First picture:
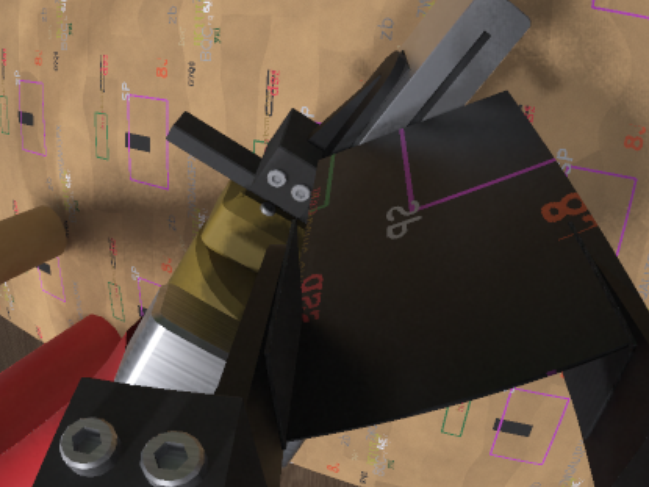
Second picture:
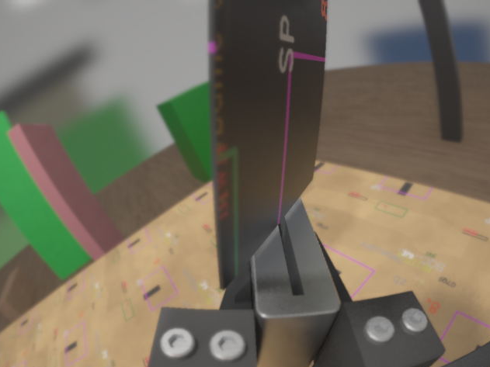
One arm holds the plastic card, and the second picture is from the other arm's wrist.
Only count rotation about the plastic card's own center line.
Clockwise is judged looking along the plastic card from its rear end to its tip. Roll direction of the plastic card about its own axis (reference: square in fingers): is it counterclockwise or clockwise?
Counterclockwise

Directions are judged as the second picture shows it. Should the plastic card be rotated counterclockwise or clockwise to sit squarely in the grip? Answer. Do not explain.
Clockwise

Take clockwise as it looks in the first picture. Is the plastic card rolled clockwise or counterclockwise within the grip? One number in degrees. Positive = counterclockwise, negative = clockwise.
+24

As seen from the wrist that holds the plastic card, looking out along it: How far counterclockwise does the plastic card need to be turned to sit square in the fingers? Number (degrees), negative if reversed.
-24
